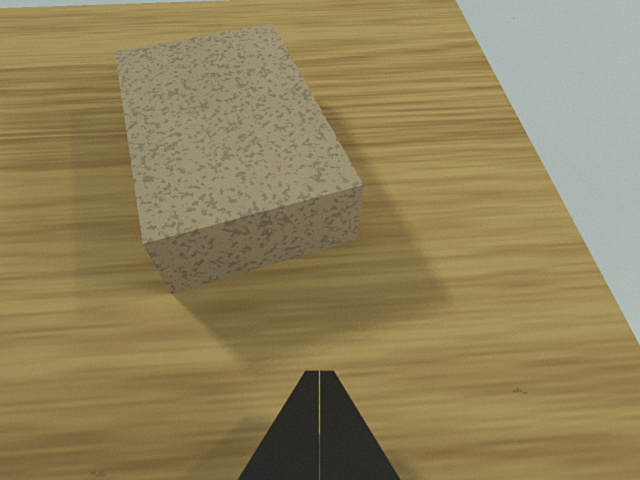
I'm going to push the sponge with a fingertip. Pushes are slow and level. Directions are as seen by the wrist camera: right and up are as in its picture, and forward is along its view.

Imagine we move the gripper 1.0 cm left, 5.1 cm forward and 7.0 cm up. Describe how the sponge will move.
It slides, and turns counterclockwise by about 15° (seen from above).
